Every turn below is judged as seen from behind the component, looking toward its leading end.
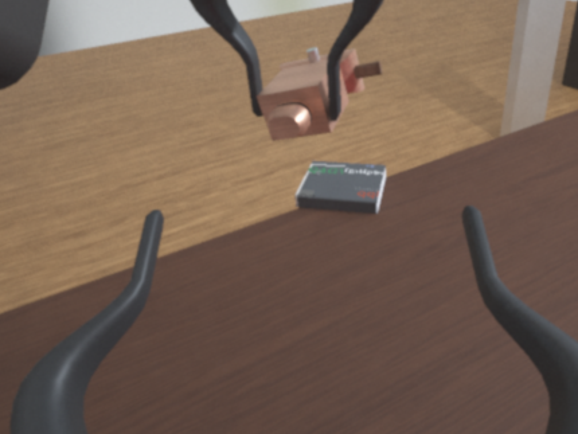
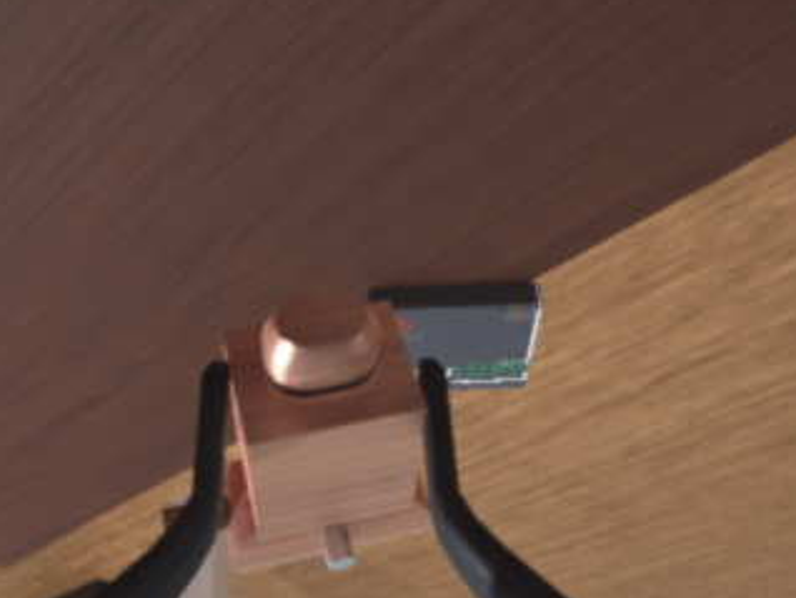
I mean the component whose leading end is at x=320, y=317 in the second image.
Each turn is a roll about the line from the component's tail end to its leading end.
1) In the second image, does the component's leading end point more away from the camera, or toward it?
toward
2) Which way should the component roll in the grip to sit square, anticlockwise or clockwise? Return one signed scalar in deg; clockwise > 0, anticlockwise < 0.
-13
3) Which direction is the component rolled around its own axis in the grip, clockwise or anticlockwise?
clockwise
